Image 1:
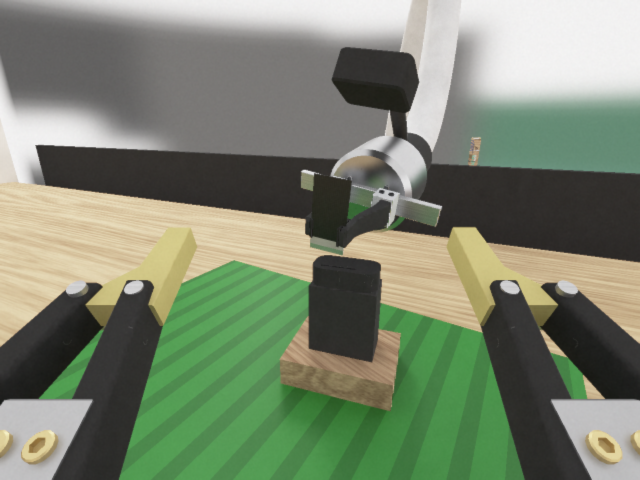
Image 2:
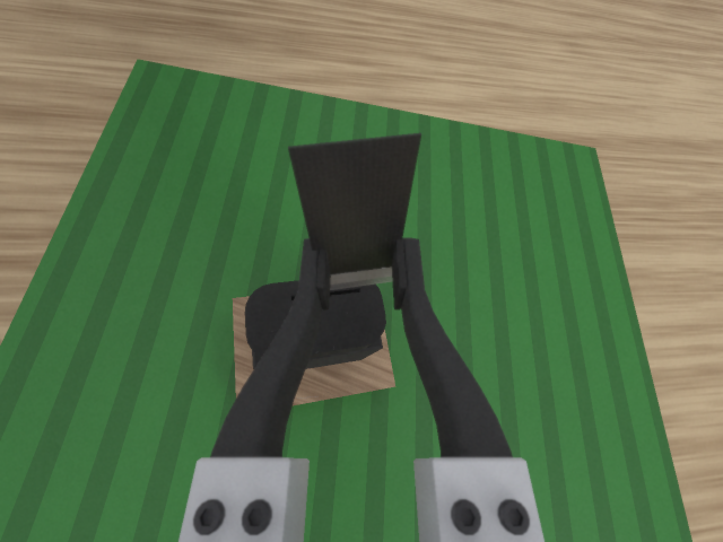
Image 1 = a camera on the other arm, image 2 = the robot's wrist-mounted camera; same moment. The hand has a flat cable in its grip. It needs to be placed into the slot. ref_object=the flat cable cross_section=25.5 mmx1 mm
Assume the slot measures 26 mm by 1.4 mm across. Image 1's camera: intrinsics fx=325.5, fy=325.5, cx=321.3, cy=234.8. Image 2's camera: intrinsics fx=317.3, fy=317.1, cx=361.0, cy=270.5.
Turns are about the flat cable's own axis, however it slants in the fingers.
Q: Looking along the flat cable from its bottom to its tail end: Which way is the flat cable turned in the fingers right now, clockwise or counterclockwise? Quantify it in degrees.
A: Clockwise, 9 degrees
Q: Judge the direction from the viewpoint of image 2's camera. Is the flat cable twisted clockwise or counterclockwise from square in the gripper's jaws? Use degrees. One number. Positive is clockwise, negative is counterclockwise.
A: -9
